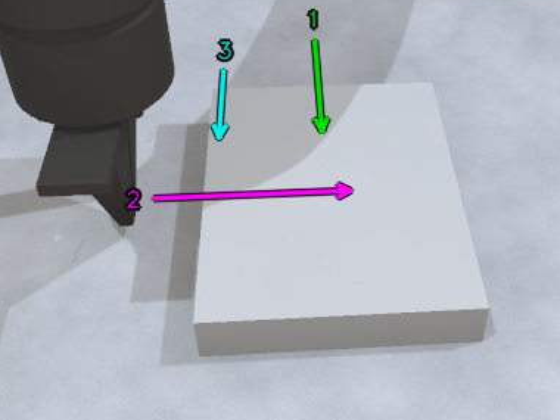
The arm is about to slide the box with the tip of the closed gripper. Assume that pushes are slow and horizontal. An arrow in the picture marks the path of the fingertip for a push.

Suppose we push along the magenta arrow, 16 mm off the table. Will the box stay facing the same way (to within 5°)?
Yes.
